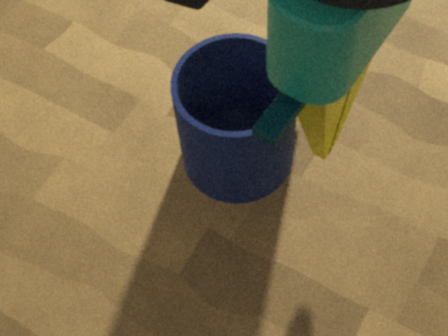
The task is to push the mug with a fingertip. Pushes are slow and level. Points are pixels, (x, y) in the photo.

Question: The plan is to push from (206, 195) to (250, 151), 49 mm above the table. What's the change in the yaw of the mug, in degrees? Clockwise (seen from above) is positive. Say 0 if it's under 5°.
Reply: -18
